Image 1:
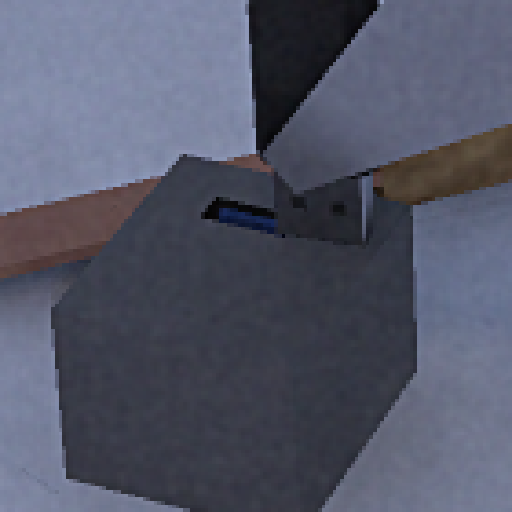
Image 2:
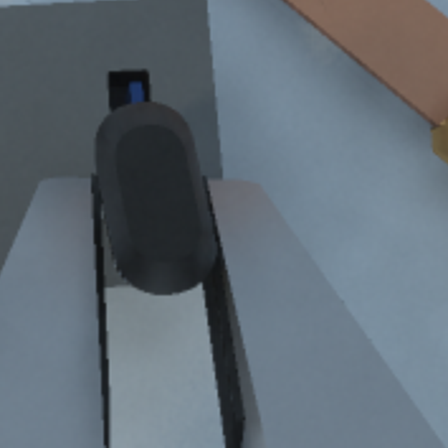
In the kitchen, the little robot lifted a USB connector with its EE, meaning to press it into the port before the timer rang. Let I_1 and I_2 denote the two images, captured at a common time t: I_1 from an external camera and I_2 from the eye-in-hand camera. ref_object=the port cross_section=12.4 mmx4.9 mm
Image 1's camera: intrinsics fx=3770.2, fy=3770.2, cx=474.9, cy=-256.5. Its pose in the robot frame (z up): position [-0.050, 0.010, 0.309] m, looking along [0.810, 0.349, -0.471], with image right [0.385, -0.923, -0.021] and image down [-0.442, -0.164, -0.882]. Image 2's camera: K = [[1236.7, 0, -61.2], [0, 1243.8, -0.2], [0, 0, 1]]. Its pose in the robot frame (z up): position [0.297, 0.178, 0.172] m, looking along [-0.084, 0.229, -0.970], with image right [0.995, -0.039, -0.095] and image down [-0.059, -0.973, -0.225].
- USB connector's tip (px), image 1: (325, 231)
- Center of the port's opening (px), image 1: (250, 217)
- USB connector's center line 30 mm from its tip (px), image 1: (315, 37)
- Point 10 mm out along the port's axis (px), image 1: (246, 152)
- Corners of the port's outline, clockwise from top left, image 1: (215, 197), (302, 216), (286, 237), (199, 217)
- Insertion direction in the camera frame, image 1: [0.02, 0.88, 0.47]
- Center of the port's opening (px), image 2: (131, 122)
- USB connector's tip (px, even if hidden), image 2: (141, 214)
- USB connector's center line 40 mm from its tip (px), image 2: (157, 193)
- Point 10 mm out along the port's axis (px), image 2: (136, 110)
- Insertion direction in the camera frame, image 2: [0.09, 0.22, 0.97]
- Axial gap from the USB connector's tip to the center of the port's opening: 0 mm
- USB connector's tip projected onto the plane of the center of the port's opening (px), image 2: (141, 214)
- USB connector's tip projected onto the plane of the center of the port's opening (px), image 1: (325, 232)
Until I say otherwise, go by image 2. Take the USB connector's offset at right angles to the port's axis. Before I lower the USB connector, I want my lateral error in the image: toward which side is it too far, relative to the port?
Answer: The right.
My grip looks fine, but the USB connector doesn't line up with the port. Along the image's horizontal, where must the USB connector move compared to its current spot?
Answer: To the left of it.
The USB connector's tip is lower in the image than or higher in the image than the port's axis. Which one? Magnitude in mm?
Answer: Lower, 11 mm
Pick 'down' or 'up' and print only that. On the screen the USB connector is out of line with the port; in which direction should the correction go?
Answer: up
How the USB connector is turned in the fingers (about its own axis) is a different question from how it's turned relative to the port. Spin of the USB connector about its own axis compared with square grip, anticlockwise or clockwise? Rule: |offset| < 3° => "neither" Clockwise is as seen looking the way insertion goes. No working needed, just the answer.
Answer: Anticlockwise
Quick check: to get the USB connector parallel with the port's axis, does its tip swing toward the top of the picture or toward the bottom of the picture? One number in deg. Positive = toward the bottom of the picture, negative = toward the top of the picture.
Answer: 1
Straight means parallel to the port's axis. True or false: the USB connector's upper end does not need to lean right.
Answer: false
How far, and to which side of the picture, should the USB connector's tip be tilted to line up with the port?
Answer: 2° to the left
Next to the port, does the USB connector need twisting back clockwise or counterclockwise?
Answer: clockwise
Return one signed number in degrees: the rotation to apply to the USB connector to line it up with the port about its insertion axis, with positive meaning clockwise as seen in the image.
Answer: 7
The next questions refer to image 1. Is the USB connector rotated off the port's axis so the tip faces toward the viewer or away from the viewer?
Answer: Away
